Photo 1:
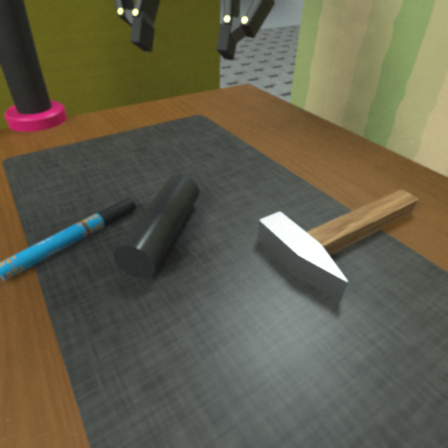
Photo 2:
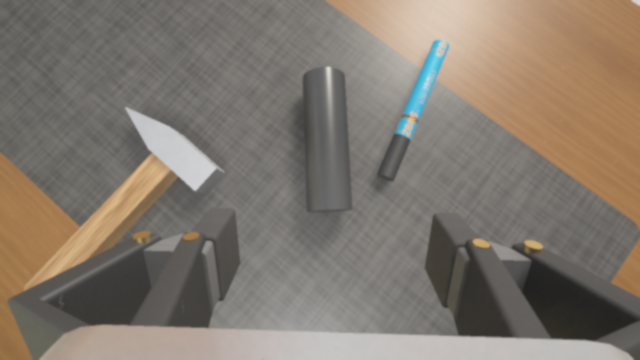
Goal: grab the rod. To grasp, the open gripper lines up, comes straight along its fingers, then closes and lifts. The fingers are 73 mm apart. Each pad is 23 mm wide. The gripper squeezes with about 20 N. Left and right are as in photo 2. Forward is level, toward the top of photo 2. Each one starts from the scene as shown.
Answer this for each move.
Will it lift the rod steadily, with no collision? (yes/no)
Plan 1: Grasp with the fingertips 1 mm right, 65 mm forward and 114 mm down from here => no
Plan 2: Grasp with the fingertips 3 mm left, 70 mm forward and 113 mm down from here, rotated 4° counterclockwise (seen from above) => no
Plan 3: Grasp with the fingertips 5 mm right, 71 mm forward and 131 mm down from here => yes
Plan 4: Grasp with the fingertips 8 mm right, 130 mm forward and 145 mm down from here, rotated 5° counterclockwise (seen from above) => yes
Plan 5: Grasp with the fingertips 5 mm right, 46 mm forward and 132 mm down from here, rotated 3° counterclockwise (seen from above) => yes
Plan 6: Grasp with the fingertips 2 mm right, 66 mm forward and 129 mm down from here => yes
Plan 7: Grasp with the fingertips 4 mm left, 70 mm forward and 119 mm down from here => no
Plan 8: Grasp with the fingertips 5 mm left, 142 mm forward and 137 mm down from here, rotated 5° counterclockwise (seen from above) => yes
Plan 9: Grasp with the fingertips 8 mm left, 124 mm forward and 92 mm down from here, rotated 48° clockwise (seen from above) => no
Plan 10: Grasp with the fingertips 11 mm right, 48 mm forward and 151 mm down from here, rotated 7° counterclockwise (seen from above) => no
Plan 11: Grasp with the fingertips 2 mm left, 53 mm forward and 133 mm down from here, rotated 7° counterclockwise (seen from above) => yes
